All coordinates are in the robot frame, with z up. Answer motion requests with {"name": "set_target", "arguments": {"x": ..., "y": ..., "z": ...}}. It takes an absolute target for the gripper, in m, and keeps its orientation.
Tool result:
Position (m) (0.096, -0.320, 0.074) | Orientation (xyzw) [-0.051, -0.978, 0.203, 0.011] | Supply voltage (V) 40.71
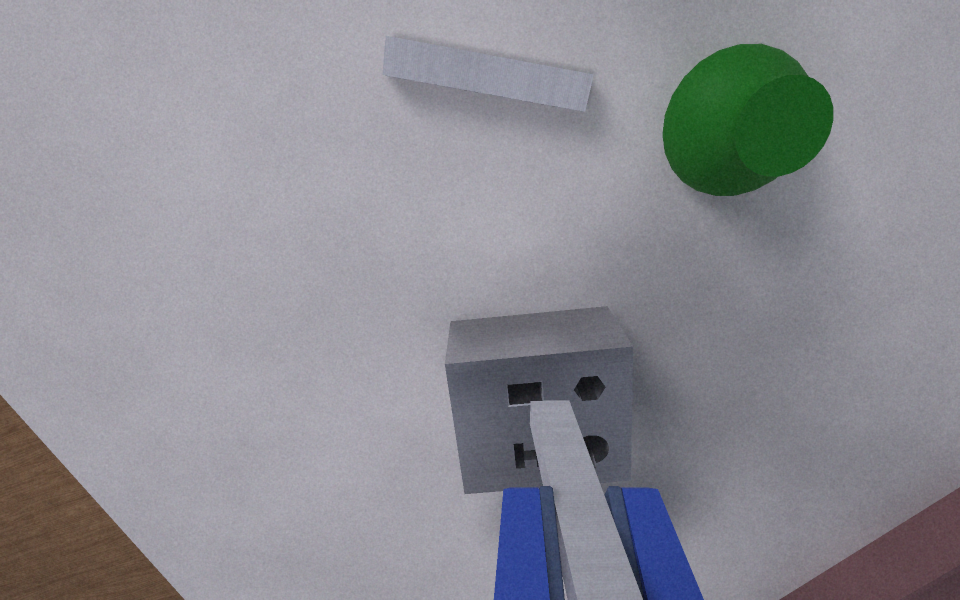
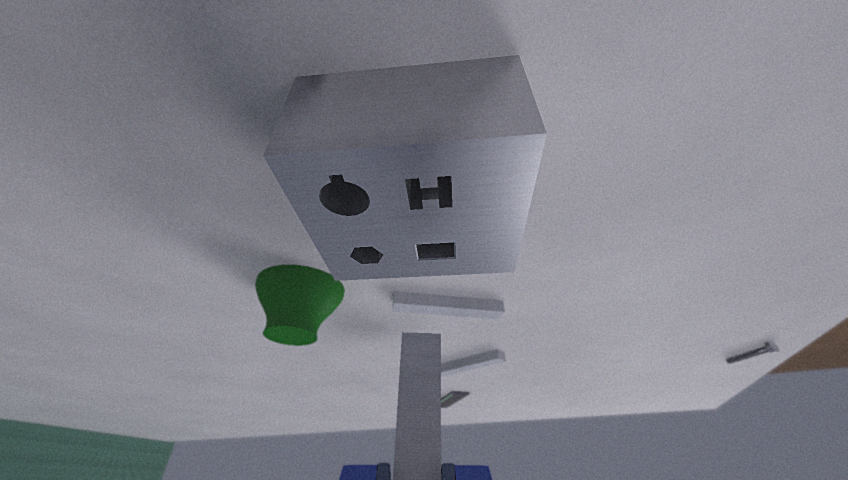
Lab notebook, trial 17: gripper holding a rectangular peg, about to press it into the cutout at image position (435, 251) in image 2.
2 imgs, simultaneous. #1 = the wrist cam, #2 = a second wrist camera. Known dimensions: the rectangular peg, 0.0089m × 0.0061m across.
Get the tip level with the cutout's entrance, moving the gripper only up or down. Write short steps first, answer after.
Now at (0.096, -0.320, 0.074)
Move by (0.000, 0.000, -0.019)
x: 0.096 + 0.000 = 0.096
y: -0.320 + 0.000 = -0.320
z: 0.074 - 0.019 = 0.055
Answer: {"name": "set_target", "arguments": {"x": 0.096, "y": -0.320, "z": 0.055}}
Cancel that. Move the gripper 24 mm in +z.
{"name": "set_target", "arguments": {"x": 0.096, "y": -0.320, "z": 0.098}}
